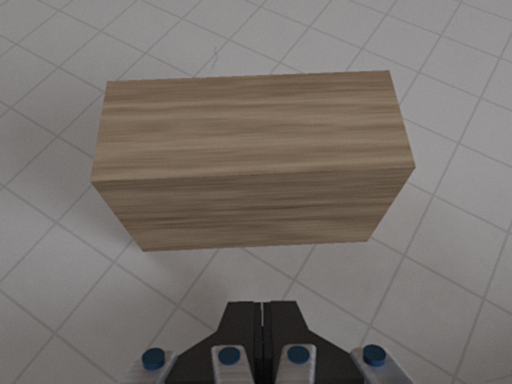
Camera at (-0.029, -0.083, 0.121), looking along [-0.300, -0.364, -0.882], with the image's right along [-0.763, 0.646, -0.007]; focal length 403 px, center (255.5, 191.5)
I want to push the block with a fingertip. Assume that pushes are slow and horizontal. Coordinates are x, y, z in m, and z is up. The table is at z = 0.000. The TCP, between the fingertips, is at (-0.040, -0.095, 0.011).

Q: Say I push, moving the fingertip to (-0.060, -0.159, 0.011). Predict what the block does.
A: It slides, and turns clockwise by about 40° (seen from above).

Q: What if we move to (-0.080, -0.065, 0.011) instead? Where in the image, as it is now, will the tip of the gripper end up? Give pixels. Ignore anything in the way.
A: (451, 322)
